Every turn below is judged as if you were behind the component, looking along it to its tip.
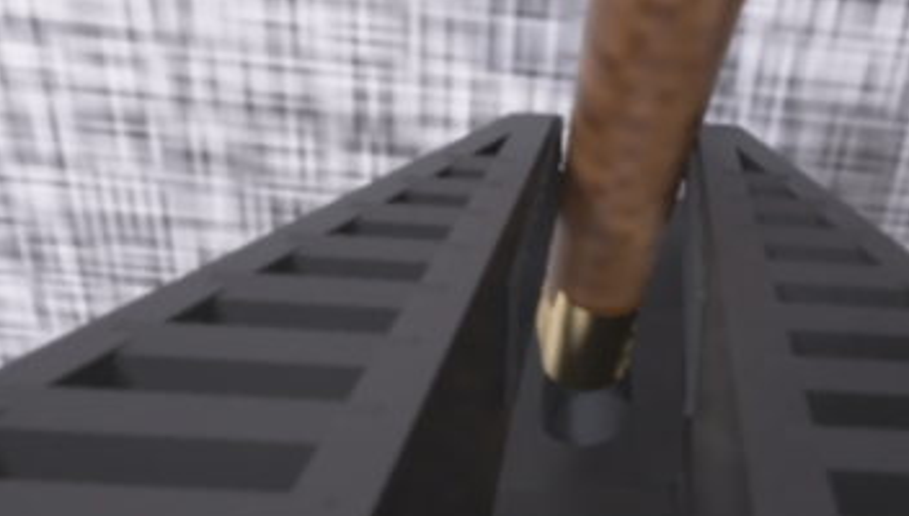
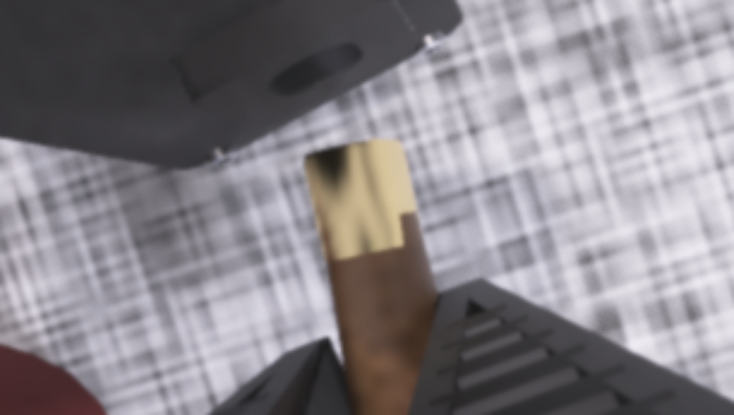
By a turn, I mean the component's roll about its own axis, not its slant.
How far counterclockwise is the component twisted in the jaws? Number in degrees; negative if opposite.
12
